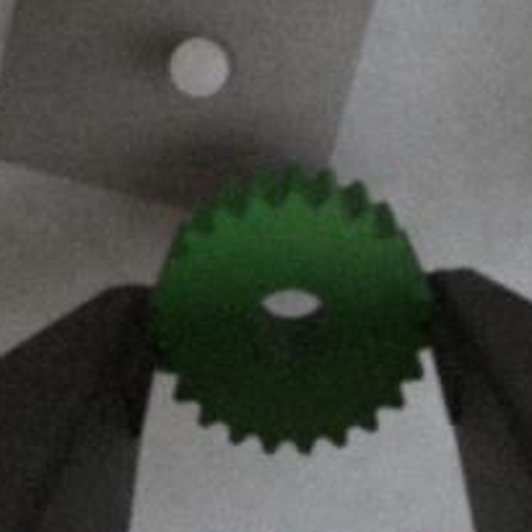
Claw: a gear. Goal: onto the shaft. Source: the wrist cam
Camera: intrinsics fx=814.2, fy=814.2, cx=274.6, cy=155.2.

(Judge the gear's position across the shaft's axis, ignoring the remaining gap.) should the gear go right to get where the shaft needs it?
no
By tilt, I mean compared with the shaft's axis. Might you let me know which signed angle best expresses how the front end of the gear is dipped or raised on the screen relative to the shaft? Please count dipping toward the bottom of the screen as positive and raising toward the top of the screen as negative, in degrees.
-6°
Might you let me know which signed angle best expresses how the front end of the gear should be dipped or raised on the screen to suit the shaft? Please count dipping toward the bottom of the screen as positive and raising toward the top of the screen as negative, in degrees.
+6°
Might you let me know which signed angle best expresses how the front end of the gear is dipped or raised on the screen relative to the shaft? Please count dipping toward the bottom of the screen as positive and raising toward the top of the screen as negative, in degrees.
-6°
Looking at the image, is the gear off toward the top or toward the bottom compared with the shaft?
It's off toward the bottom of the image.
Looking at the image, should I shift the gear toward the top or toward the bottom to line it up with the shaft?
Shift it toward the top of the image.
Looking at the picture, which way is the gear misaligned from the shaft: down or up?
Down
